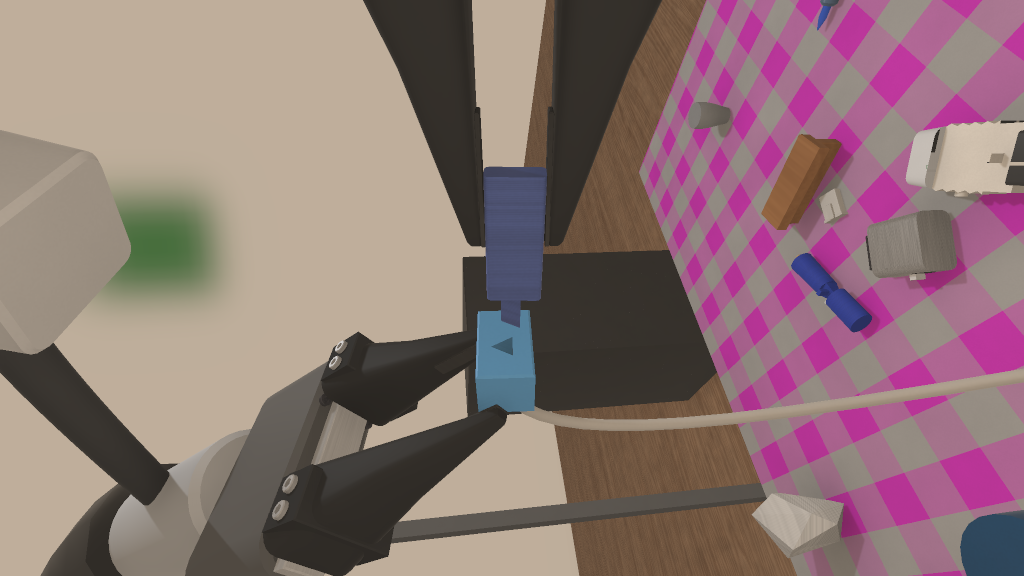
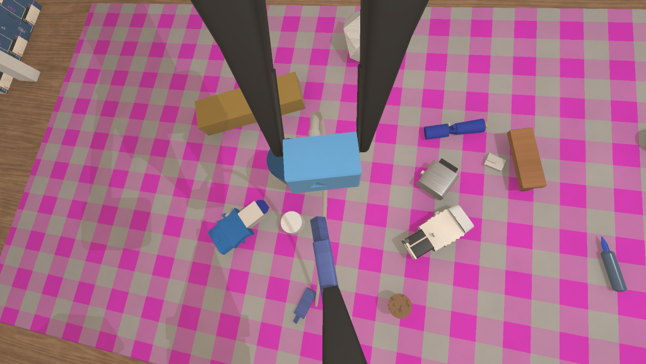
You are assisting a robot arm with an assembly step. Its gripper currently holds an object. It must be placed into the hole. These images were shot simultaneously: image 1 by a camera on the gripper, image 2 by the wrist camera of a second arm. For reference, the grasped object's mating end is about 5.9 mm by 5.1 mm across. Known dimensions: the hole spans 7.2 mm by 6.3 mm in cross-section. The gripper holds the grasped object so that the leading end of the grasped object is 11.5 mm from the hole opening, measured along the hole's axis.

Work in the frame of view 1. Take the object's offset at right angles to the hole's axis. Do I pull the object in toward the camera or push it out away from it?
Push it out away from the camera, 1.5 mm.
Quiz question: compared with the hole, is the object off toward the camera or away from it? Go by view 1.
Toward it
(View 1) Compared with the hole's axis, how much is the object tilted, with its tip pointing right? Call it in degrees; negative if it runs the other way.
-1.1
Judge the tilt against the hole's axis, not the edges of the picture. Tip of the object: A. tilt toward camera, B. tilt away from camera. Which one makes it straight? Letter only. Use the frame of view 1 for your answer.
B
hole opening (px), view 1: [505, 346]
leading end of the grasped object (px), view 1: [513, 321]
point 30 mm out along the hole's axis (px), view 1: [503, 263]
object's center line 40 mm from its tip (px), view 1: [515, 180]
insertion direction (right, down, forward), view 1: [0.01, 0.76, 0.65]
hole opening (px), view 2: [318, 185]
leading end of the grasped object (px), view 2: [317, 217]
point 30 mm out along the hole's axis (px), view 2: [325, 269]
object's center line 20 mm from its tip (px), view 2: [327, 273]
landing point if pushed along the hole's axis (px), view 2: [315, 187]
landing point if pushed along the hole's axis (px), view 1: [513, 350]
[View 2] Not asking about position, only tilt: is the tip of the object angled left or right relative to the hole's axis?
left
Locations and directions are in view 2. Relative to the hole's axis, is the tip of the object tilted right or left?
left
